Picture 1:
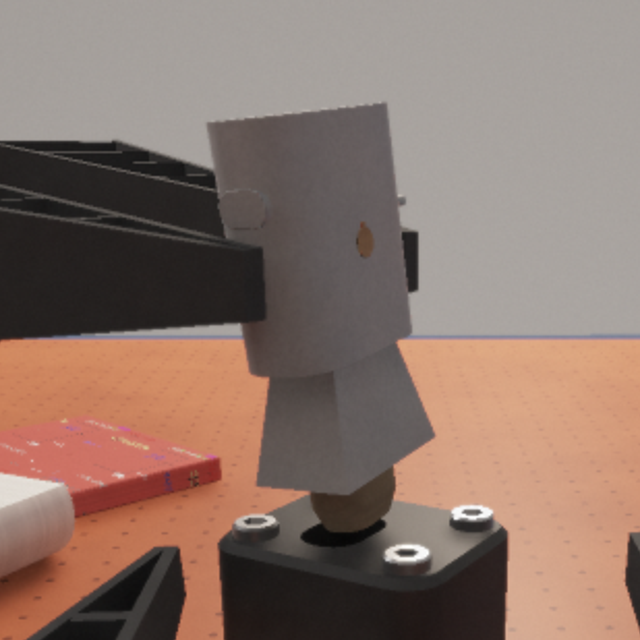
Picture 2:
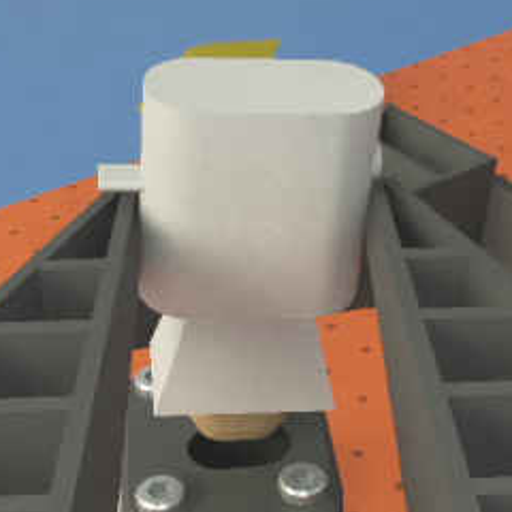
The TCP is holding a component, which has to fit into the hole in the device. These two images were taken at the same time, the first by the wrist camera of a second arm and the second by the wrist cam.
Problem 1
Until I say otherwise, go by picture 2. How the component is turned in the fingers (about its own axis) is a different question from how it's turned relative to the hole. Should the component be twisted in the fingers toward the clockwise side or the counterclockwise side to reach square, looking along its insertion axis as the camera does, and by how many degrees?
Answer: the clockwise side, 5 degrees

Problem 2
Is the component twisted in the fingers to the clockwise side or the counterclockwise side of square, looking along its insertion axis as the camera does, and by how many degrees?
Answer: the counterclockwise side, 5 degrees
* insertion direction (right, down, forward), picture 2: [0.01, 0.88, 0.48]

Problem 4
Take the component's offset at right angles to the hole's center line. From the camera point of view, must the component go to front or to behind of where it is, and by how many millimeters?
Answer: To front, 2 mm

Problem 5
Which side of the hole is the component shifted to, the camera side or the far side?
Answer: The far side, 2 mm.
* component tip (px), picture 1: (357, 517)
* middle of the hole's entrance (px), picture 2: (239, 444)
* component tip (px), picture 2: (236, 421)

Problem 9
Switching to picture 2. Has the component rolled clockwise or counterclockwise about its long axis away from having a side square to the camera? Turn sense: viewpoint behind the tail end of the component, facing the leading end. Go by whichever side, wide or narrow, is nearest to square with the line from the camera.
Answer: counterclockwise
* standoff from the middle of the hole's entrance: 2 mm
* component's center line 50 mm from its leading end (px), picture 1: (305, 141)
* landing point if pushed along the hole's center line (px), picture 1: (358, 532)

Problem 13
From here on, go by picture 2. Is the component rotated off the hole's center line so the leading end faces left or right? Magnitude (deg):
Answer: left, 5°

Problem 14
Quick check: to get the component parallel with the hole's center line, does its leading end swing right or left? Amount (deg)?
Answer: right, 5°
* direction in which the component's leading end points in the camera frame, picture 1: [0.10, 0.92, 0.39]
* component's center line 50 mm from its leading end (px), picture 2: (262, 110)
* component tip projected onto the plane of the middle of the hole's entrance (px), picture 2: (237, 434)
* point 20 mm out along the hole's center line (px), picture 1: (340, 391)

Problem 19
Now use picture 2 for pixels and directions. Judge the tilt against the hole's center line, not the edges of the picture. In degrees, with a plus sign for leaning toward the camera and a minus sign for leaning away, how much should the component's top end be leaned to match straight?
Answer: -4°

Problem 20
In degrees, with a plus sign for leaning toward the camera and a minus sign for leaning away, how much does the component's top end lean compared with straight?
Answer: +4°

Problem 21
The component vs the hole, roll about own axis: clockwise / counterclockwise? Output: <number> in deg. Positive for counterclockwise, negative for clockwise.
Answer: 1
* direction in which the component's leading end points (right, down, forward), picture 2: [-0.09, 0.84, 0.53]
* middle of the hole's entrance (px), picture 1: (344, 530)

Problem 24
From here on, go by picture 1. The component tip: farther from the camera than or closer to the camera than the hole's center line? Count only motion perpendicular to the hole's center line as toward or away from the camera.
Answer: closer

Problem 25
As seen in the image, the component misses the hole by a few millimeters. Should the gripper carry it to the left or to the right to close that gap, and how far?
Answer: To the left, 2 mm

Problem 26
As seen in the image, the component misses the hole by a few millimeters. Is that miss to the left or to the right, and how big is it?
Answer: To the right, 2 mm
